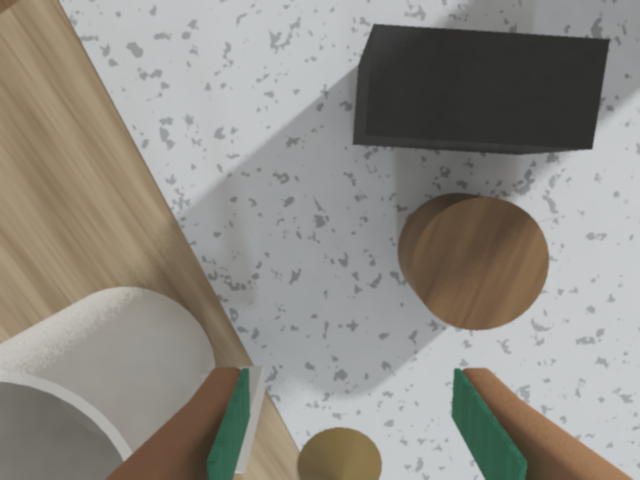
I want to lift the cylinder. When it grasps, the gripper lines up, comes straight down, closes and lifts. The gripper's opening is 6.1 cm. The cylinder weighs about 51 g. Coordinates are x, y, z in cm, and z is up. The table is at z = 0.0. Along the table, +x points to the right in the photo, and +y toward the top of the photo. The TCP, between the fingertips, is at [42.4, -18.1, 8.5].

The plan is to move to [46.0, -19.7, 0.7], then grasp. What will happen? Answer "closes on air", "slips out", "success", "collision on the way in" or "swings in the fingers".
closes on air

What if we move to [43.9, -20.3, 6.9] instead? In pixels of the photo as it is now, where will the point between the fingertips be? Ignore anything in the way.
[389, 427]

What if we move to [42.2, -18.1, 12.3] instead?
[353, 478]

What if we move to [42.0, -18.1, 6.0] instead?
[333, 355]

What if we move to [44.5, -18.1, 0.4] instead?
[381, 307]
